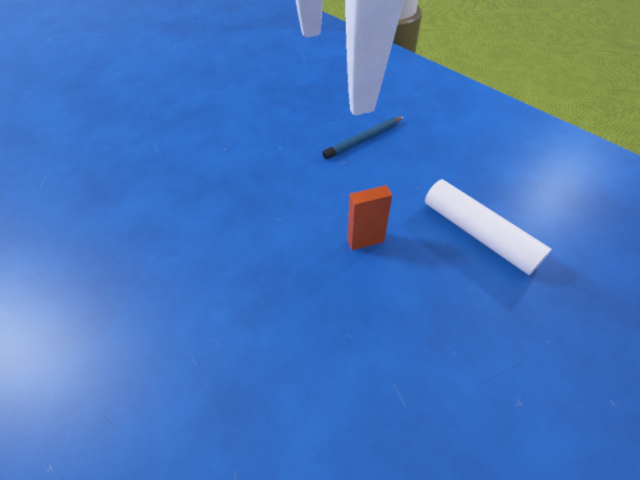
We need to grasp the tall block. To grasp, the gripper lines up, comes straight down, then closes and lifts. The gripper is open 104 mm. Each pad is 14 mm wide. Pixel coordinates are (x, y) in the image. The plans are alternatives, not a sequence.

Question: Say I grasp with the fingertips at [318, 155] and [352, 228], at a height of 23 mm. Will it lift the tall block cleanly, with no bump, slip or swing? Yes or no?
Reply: No

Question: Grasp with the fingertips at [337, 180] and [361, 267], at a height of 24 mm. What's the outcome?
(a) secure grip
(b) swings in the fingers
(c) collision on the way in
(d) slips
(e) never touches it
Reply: a

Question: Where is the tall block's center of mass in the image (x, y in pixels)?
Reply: [368, 219]

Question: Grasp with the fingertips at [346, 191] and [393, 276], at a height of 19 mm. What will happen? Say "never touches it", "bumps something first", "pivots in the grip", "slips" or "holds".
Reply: holds

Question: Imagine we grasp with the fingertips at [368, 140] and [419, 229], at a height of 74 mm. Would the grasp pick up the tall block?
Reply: No

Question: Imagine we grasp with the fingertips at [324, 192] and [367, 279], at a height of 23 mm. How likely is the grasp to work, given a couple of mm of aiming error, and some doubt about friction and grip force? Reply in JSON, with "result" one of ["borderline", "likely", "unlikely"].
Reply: {"result": "borderline"}
